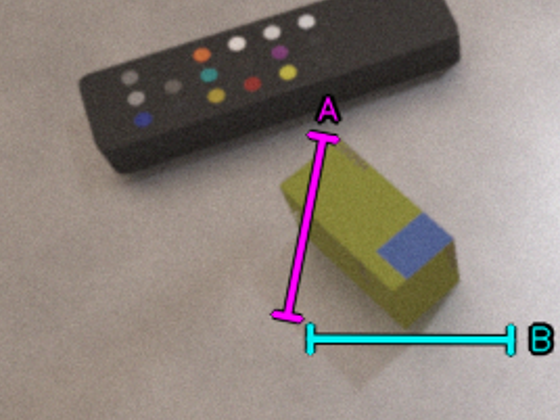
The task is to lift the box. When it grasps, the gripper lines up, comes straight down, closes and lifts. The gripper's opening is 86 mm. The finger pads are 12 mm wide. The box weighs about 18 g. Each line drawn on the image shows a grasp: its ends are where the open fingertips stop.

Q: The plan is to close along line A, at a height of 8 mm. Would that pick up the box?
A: No.
